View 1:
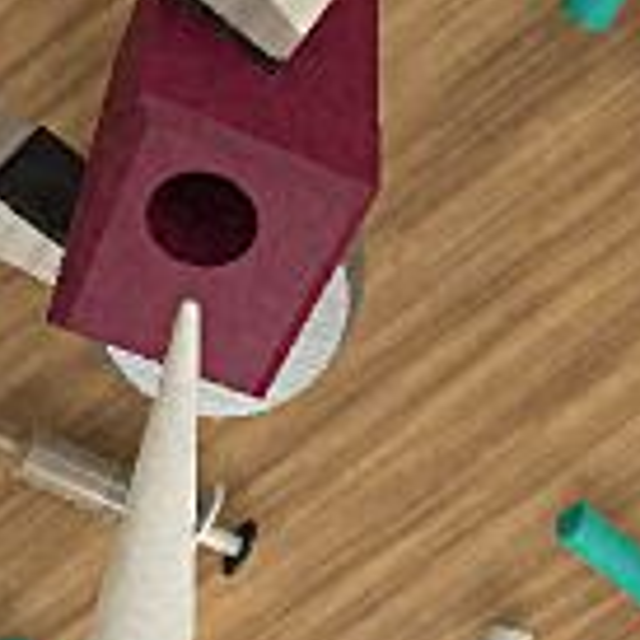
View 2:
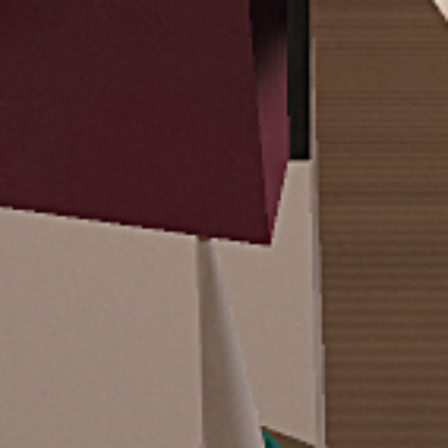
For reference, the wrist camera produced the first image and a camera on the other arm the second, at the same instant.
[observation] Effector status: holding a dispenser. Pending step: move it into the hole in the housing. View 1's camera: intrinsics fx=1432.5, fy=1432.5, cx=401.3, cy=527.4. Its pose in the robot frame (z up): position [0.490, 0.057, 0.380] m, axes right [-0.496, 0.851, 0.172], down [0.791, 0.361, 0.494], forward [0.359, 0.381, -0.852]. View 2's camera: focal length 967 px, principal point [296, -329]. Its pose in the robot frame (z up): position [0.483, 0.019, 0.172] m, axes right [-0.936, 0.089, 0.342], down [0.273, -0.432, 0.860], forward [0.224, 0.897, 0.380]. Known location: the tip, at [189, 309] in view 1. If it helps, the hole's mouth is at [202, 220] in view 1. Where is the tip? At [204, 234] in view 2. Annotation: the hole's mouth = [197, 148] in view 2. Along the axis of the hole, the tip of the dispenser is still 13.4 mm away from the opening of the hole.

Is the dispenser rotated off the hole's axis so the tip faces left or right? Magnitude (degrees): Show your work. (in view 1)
Tip at [189, 309]
30 mm back along its center line: [154, 550]
If it were straight, that would be at [154, 550]
The difference has a component of 0.1 px right
At about 13.58 px/mm, that's 0.1 / 13.58 = 0.0 mm
Its back end leans asin(0.0 / 30) = 0° that way
Final answer: 0°
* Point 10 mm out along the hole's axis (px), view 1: [193, 282]
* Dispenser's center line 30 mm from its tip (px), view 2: [226, 400]
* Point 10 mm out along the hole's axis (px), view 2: [206, 215]
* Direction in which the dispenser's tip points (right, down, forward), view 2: [-0.05, -0.90, -0.43]
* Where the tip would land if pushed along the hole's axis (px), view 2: [192, 146]
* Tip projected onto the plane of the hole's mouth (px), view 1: [202, 225]
